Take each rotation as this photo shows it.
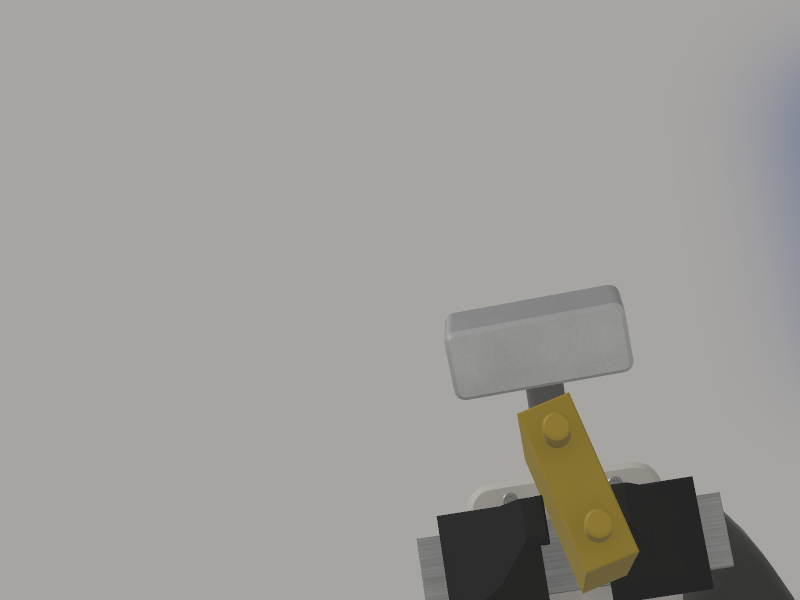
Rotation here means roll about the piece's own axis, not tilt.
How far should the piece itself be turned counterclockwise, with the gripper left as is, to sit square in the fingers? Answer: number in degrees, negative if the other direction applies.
-14
